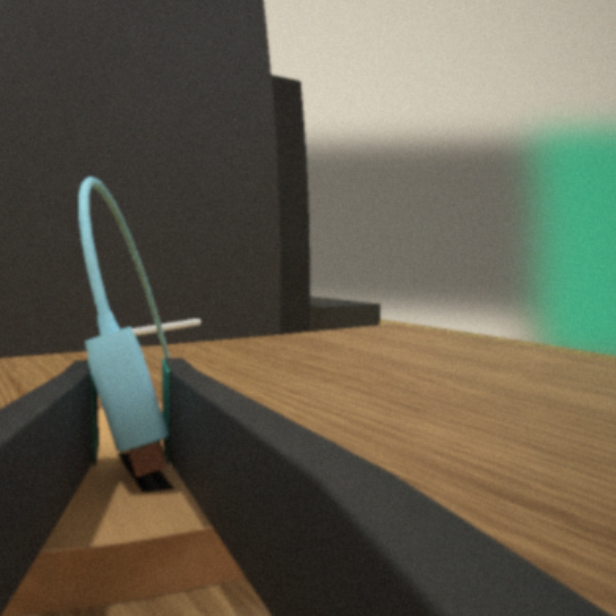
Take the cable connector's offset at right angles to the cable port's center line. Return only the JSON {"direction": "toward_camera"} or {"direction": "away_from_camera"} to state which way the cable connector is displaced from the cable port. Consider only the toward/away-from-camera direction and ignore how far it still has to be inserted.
{"direction": "toward_camera"}
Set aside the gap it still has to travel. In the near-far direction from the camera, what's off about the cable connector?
It's too near the camera.
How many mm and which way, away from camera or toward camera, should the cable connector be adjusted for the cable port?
1.7 mm away from the camera.
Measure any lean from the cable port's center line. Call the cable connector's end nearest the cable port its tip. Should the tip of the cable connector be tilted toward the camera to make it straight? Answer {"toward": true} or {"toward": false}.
{"toward": false}
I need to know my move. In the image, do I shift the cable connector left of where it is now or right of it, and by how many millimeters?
Left of it, 2.0 mm
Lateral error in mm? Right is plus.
2.0 mm
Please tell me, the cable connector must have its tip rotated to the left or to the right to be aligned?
To the left.
